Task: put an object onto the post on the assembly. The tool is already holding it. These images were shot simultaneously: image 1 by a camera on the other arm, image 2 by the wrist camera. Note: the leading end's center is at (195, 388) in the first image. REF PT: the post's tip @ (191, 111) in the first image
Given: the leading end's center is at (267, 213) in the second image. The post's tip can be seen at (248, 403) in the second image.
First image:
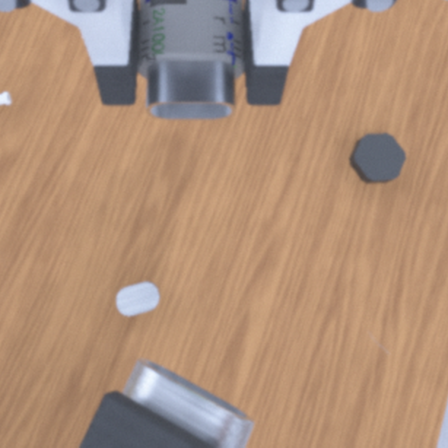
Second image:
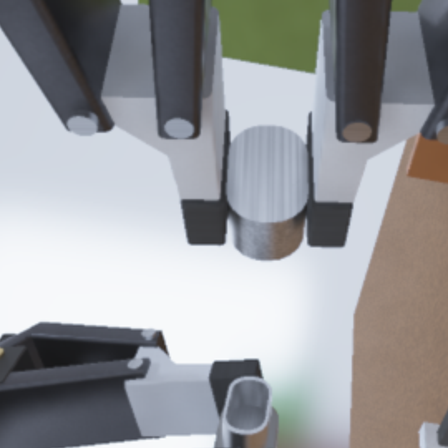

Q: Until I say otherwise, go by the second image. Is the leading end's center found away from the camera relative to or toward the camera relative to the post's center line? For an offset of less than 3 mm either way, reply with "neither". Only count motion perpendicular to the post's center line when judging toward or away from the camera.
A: neither
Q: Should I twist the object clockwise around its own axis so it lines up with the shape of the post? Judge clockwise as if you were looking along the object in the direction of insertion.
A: yes
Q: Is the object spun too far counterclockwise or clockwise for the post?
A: Counterclockwise
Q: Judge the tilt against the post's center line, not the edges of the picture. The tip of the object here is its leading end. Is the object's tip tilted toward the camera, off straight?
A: No.
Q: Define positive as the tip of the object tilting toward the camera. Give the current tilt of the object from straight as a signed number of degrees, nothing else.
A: -26
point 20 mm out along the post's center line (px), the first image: (191, 196)
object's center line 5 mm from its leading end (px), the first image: (184, 413)
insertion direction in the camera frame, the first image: [0.00, -0.93, 0.38]
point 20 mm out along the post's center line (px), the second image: (249, 345)
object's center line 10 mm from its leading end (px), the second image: (267, 185)
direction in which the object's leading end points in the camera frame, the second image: [-0.04, 0.56, 0.83]
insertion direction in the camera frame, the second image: [-0.05, 0.86, 0.50]
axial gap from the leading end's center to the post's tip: 58.0 mm
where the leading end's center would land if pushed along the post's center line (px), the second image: (258, 402)
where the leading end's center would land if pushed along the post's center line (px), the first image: (194, 115)
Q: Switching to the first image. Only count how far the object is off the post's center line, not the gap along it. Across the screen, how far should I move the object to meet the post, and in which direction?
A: 0.9 mm to the left
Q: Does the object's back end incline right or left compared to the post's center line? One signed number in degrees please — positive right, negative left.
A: -26
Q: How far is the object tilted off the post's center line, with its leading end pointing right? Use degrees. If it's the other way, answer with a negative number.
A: 26
